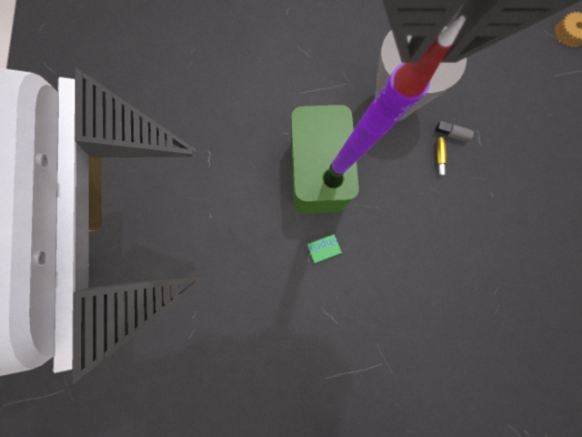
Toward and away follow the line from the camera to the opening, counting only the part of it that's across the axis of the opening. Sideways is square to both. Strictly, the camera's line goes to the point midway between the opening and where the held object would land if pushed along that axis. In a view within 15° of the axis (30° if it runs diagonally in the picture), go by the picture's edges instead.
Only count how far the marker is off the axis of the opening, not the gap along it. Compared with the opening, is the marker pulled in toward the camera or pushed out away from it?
Pushed out
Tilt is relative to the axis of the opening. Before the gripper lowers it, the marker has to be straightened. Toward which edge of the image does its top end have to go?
Left
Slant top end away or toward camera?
away
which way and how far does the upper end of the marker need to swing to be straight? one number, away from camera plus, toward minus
+7°
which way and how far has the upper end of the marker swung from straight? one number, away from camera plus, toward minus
-7°
